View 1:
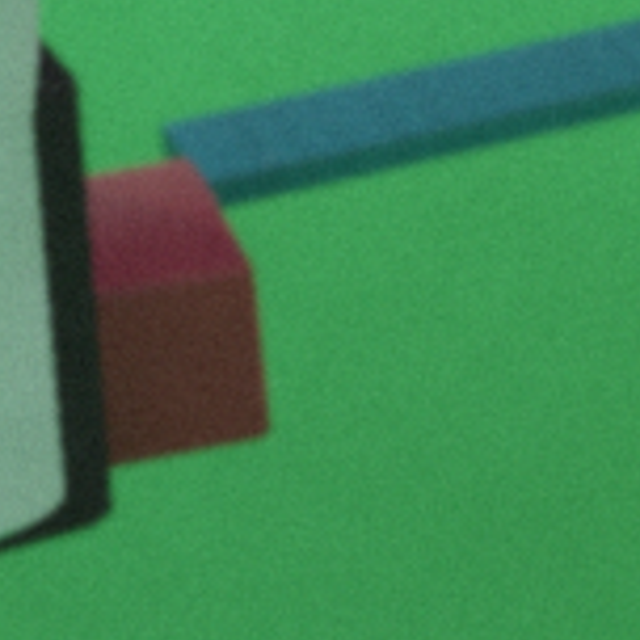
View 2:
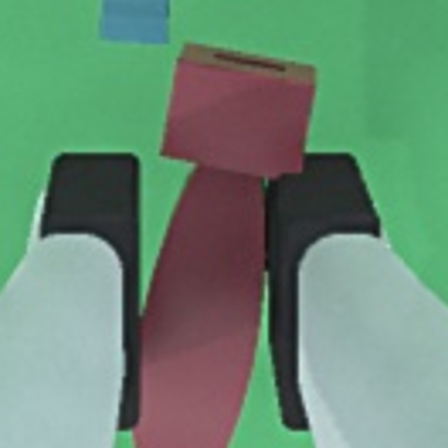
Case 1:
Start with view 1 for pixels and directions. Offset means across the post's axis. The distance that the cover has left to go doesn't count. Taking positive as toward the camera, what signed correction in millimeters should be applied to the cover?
-8 mm
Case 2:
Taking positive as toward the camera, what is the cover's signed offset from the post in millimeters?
+8 mm
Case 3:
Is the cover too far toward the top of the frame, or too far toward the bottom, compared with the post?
Too far toward the bottom
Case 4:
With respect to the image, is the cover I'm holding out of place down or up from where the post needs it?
down
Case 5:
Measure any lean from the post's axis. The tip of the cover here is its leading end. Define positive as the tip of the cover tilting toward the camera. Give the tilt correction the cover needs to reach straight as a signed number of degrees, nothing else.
-6
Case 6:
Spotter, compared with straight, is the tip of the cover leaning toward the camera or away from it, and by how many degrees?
Toward the camera, 6°
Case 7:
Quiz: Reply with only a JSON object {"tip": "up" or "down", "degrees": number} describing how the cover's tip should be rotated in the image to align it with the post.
{"tip": "up", "degrees": 3}
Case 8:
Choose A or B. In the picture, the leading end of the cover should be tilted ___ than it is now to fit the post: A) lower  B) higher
B
